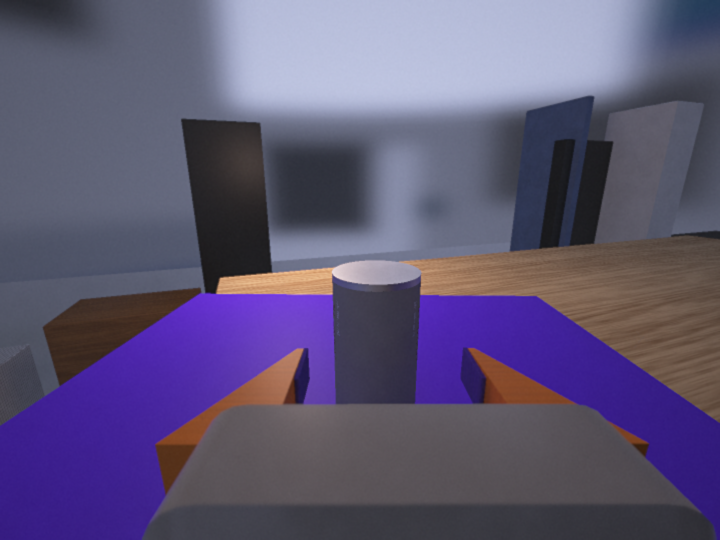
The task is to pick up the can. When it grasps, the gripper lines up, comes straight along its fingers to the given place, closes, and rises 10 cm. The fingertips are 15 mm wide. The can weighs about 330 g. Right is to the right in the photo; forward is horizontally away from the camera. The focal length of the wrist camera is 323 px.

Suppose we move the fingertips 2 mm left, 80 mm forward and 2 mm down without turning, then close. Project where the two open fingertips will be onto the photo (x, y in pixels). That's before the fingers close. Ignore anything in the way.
[324, 300] and [421, 300]

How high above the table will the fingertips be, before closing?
111 mm

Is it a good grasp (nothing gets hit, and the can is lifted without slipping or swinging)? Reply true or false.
false

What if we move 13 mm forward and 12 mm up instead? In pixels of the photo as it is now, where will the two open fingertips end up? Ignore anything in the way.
[312, 324] and [454, 324]

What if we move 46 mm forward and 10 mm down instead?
[322, 335] and [435, 334]

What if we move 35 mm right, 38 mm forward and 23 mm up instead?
[386, 284] and [510, 283]

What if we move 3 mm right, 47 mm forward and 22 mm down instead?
[328, 353] and [439, 352]

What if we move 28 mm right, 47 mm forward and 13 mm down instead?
[370, 337] and [482, 337]

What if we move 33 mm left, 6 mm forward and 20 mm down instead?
[240, 395] and [380, 394]

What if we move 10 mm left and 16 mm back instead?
[277, 386] and [448, 386]

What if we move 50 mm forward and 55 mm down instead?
[325, 398] and [429, 398]
